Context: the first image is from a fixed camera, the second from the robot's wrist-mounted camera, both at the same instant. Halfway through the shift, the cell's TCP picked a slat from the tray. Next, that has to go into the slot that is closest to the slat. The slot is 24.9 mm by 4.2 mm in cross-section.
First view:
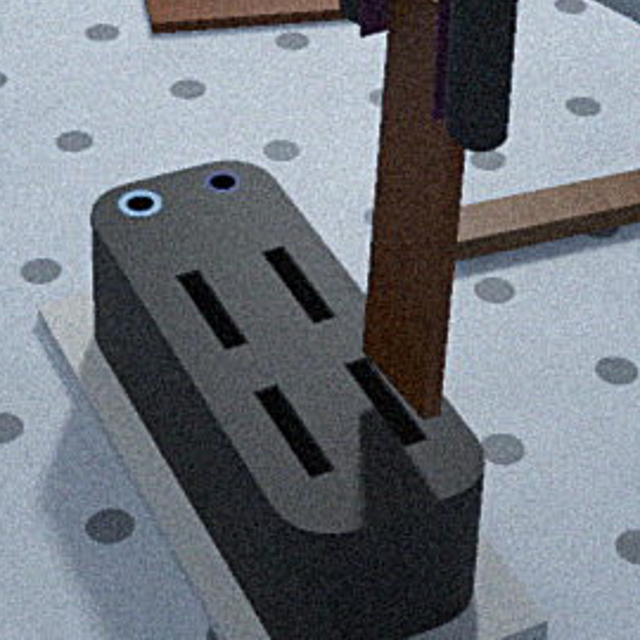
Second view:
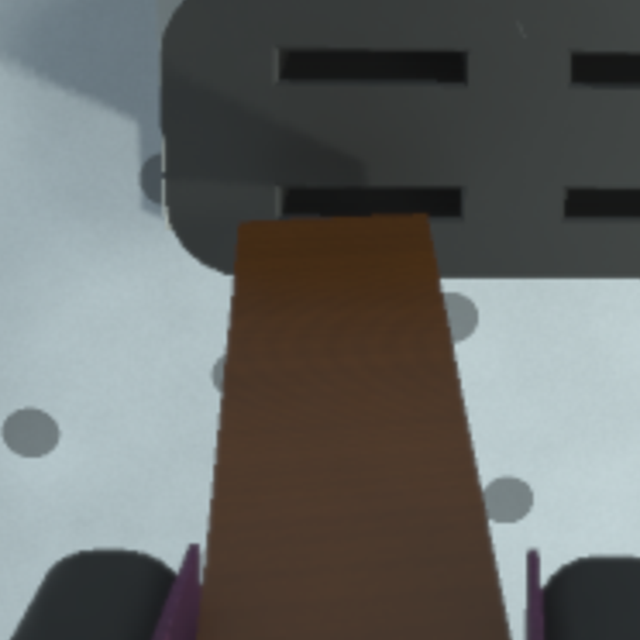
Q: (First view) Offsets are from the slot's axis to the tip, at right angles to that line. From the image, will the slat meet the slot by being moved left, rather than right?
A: Yes

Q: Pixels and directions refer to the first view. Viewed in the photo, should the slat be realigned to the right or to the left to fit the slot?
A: Left

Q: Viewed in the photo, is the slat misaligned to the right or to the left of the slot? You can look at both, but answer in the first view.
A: Right

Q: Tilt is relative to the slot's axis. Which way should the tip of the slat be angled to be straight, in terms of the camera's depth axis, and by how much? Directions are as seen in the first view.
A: Away from the camera, 7.1°

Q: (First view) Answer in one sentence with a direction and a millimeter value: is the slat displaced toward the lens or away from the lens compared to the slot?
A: It is displaced 3.6 mm toward the lens.

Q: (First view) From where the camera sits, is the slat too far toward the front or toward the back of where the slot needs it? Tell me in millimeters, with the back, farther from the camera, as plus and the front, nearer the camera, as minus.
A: -3.6 mm

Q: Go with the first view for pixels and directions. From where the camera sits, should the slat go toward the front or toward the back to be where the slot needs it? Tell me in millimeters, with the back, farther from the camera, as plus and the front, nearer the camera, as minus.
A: +3.6 mm
